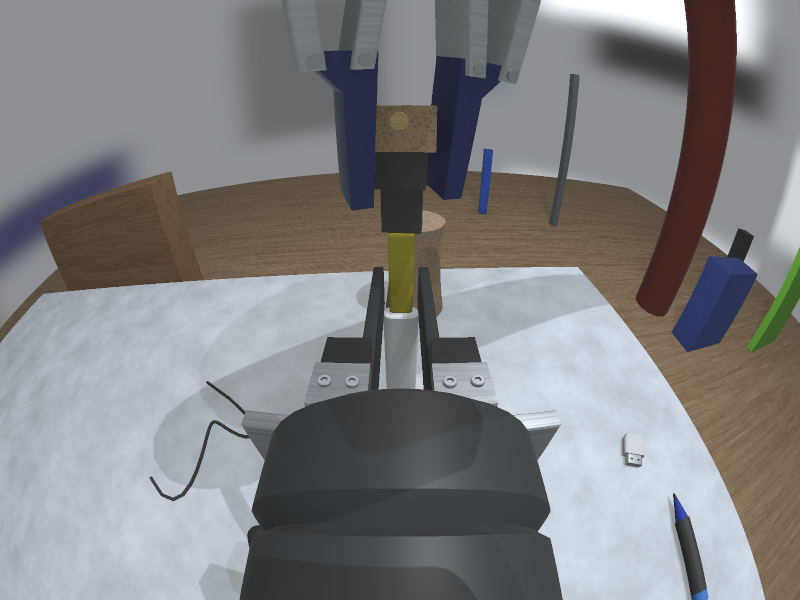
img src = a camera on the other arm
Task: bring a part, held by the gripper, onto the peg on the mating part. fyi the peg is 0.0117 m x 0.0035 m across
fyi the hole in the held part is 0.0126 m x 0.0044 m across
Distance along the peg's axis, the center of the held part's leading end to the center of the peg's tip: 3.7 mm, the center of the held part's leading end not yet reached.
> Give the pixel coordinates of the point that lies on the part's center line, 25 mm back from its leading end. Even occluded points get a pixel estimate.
[402, 170]
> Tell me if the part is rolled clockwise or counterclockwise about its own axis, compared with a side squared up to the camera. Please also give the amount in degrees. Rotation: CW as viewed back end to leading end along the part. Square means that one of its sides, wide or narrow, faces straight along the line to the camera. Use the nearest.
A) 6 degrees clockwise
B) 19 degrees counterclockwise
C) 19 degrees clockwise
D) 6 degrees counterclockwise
A
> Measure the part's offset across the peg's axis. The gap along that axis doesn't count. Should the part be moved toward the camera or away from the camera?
away from the camera
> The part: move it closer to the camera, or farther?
Farther
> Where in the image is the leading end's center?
[402, 230]
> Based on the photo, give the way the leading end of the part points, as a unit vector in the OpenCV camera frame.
[0.00, 0.85, 0.52]
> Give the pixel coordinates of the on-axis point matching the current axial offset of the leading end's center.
[401, 225]
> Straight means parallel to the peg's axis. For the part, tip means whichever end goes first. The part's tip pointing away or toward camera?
toward
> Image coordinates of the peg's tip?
[401, 233]
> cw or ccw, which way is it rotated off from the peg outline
cw
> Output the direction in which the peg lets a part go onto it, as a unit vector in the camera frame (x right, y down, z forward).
[0.00, 0.83, 0.56]
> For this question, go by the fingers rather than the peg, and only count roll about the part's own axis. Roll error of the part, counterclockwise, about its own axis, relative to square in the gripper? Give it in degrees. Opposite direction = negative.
-28
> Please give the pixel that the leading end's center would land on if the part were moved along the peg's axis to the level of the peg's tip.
[402, 238]
